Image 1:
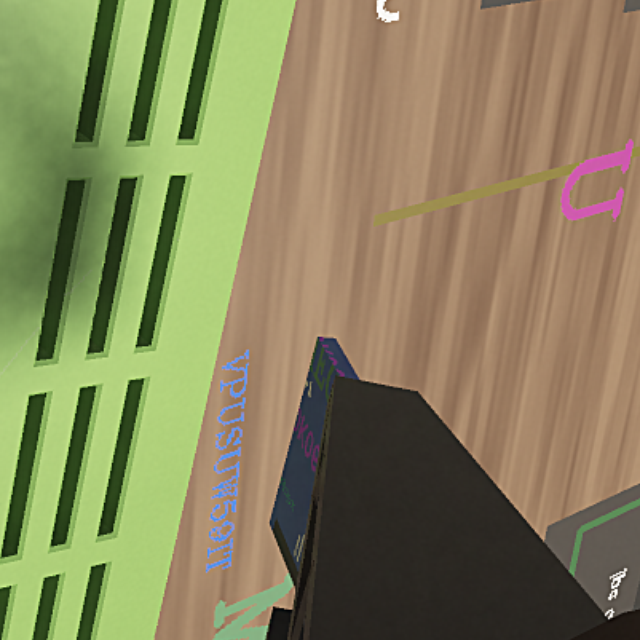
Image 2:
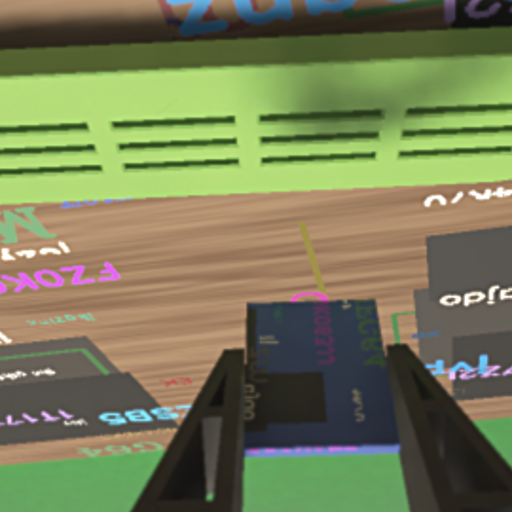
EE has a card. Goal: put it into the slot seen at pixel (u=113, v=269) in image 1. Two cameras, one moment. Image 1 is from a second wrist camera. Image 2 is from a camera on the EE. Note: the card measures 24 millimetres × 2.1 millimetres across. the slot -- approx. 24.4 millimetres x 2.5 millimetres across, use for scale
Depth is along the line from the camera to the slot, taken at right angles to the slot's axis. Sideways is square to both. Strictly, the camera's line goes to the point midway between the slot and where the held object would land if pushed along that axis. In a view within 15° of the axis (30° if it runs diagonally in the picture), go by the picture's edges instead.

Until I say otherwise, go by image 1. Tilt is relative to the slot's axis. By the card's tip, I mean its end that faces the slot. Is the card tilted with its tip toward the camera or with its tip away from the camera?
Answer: It's tilted 17° with its tip away from the camera.

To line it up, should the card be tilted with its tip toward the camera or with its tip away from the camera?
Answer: Tilt it 17° with its tip toward the camera.

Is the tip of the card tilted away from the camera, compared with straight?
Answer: Yes

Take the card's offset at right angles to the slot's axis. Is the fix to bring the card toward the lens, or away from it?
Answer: Toward the lens, 7 mm.

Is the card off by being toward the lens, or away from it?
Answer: Away from the lens, 7 mm.

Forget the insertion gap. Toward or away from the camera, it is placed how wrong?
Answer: Too far away from the camera

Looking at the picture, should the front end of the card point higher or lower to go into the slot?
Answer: lower

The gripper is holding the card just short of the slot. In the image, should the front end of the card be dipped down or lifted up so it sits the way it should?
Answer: down

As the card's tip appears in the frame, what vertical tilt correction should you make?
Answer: Tip tilted down
